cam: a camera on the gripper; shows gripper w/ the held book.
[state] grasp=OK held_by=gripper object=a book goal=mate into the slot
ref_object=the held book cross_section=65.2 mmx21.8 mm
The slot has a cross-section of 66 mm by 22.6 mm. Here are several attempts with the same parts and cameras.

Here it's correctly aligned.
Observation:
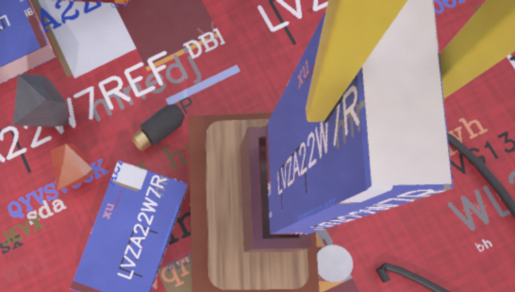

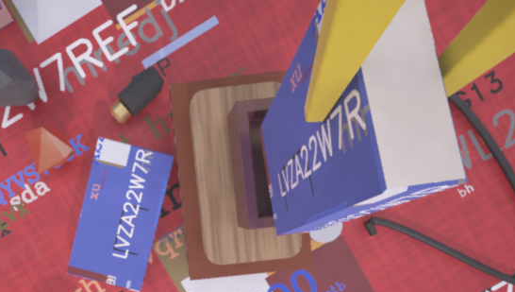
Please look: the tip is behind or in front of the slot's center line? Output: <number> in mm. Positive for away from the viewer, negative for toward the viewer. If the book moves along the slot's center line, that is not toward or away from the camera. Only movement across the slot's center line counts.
1.5
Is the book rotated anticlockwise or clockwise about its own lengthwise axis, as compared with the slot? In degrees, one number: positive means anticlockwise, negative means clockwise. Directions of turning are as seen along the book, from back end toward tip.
2
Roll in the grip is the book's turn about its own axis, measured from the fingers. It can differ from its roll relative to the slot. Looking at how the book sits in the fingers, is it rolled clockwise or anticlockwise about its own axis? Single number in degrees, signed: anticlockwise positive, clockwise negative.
7
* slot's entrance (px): (271, 162)
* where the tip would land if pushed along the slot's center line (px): (280, 181)

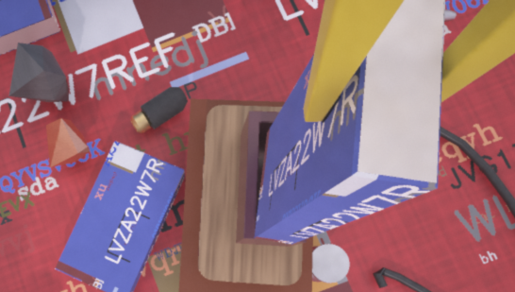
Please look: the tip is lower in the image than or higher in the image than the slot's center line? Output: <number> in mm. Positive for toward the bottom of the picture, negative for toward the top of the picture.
8.9
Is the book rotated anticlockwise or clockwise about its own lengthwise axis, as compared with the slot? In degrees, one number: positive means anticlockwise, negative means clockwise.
-5
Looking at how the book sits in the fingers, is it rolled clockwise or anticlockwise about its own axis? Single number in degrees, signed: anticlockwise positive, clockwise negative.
-10
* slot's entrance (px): (277, 174)
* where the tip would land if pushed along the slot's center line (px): (277, 189)

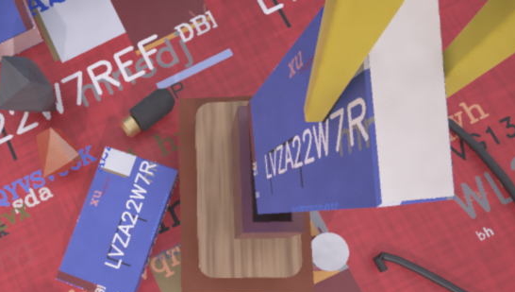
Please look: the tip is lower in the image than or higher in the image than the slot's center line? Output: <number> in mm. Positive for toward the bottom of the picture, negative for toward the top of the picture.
-4.4
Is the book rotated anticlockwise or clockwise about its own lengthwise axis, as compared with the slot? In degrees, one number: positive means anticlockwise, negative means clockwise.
5
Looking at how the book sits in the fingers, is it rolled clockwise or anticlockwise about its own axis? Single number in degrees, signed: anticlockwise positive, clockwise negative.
5
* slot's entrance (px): (270, 167)
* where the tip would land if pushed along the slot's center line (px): (268, 160)

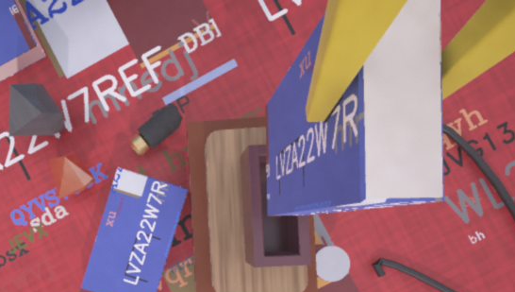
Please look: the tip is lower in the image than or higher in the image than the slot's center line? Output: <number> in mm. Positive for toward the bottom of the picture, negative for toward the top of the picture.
-24.9
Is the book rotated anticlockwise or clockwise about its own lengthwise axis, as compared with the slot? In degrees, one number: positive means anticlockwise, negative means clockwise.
-2
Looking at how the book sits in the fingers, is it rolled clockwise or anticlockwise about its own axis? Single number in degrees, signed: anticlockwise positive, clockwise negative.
0
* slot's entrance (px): (279, 204)
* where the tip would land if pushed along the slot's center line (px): (276, 166)

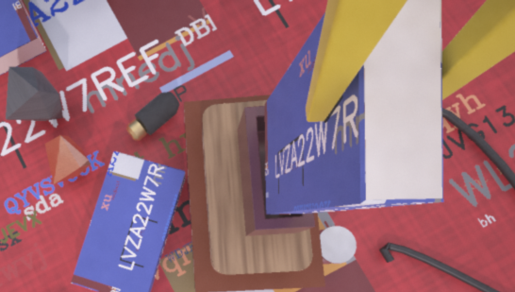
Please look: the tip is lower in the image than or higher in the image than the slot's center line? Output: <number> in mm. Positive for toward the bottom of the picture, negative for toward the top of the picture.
0.0
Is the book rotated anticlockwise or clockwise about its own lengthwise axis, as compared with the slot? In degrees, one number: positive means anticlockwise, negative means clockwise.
-2
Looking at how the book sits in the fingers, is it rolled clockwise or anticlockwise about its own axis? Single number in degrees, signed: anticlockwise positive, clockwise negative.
0
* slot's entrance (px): (279, 165)
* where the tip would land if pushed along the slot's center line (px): (278, 165)

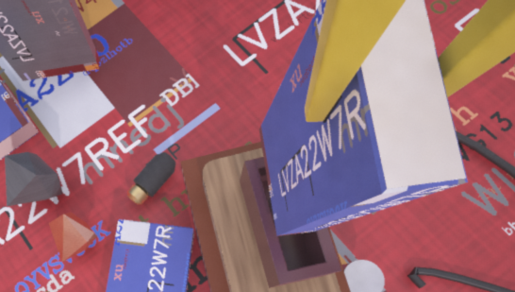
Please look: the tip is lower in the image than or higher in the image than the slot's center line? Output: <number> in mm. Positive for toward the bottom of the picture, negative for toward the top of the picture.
-17.9
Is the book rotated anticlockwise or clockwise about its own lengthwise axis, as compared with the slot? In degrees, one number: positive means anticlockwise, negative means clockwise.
-5
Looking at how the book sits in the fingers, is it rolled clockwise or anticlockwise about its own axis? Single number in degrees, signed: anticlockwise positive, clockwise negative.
7
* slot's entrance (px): (291, 213)
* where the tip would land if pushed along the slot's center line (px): (282, 185)
